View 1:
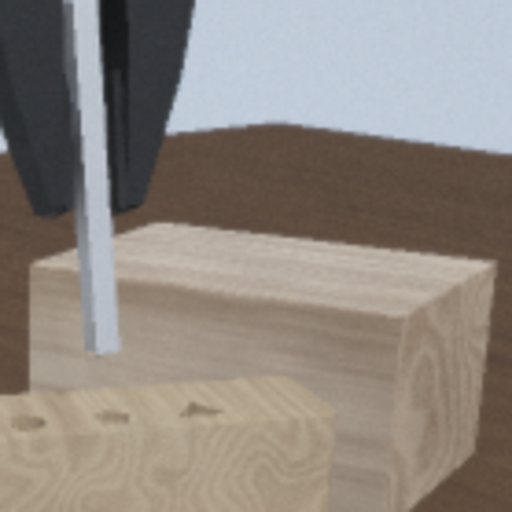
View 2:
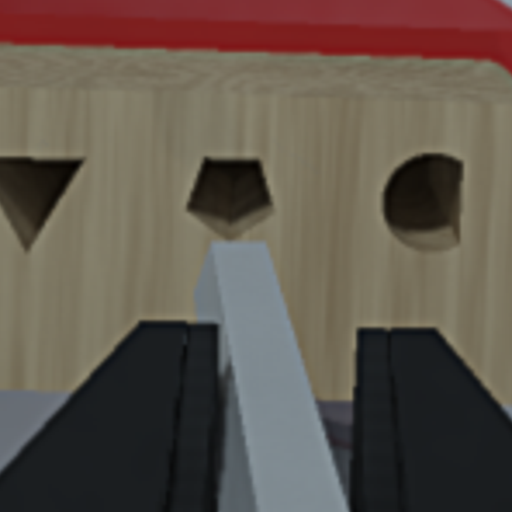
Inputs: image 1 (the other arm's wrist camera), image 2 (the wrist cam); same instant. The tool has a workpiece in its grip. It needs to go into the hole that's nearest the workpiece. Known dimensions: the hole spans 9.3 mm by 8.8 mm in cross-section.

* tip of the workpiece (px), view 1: [103, 351]
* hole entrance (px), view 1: [112, 416]
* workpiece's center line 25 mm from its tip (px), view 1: [96, 244]
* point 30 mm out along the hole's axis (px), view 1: [114, 288]
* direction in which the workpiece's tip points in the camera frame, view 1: [0.09, 0.93, 0.36]
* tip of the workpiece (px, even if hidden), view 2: [237, 276]
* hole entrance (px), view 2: [230, 196]
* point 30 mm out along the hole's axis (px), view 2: [221, 283]
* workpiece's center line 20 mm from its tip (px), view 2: [253, 350]
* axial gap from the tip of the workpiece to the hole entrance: 14.5 mm
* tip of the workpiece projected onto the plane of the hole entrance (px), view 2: [240, 235]
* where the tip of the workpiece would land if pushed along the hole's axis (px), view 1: [102, 411]
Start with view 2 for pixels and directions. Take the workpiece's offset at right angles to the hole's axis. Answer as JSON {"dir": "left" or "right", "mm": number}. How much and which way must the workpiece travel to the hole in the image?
{"dir": "left", "mm": 1.0}
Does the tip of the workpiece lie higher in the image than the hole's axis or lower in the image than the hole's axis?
lower
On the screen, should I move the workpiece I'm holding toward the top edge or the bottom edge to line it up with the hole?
top
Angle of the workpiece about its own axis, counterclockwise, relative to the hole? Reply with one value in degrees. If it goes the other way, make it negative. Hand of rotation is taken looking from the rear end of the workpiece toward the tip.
1
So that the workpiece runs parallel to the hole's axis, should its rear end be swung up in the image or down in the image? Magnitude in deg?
0 degrees
